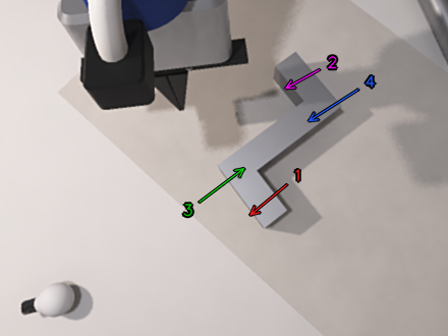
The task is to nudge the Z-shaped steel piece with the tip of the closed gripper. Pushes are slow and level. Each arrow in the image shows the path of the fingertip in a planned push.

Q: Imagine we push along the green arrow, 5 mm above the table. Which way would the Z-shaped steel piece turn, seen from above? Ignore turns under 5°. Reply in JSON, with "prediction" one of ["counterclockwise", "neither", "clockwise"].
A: {"prediction": "neither"}
